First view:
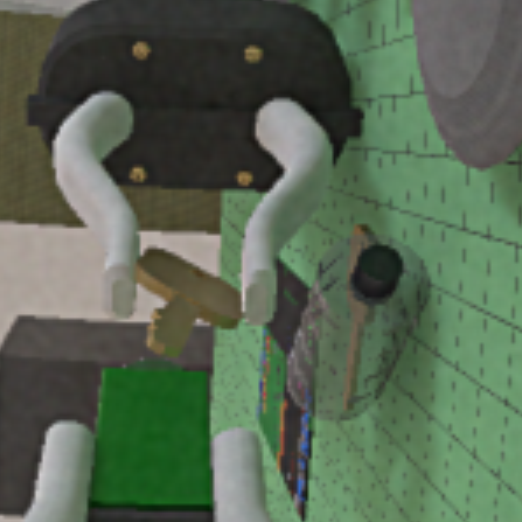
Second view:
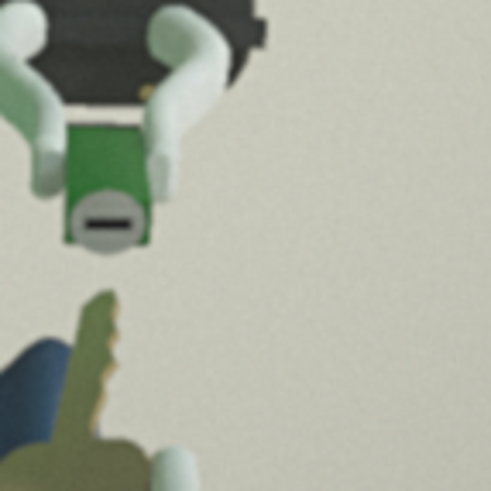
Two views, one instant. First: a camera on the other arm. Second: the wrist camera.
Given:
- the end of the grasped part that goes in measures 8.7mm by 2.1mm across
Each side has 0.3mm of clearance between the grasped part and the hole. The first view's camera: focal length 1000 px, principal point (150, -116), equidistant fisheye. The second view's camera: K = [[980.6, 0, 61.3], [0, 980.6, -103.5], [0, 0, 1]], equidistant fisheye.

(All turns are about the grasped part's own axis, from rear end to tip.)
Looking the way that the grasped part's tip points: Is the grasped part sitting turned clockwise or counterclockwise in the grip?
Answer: Counterclockwise

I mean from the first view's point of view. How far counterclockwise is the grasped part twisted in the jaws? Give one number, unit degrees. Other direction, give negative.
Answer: -26

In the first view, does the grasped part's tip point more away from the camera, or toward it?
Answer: Toward
